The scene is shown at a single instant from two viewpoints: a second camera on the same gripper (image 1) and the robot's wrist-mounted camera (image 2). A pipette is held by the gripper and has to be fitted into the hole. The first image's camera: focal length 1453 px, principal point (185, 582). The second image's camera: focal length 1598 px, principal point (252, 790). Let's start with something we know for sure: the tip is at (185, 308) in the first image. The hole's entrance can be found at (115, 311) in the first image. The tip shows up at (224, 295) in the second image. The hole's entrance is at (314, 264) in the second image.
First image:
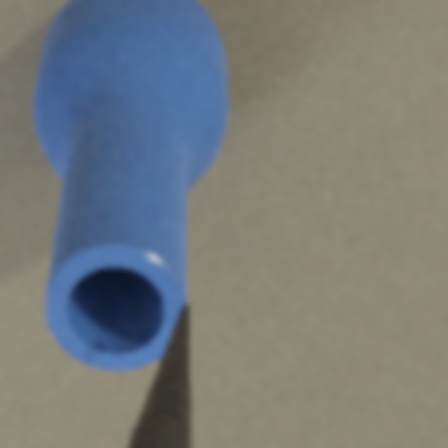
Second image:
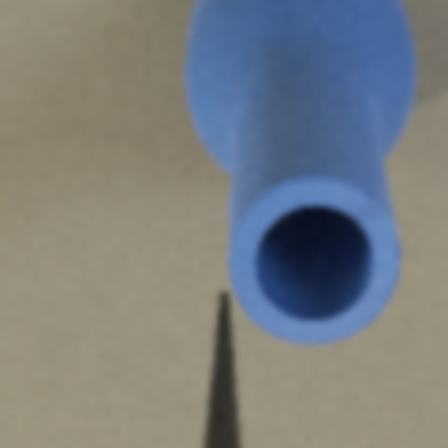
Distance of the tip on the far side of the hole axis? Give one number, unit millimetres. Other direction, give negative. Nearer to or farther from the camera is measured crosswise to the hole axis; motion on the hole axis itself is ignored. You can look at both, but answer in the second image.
0.9
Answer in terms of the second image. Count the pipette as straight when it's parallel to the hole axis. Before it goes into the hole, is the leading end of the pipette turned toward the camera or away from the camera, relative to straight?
toward
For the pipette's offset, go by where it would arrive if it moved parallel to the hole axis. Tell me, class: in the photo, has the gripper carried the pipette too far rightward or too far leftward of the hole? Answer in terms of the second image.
It has carried it too far leftward.
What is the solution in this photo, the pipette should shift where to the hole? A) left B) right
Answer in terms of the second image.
B
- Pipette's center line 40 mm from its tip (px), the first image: (164, 423)
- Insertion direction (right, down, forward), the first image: [0.00, -0.64, 0.77]
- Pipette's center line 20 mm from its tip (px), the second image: (222, 419)
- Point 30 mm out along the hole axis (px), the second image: (324, 389)
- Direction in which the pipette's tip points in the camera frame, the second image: [0.00, -0.79, 0.61]
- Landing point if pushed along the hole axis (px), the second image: (225, 275)
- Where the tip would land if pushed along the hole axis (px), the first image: (185, 288)
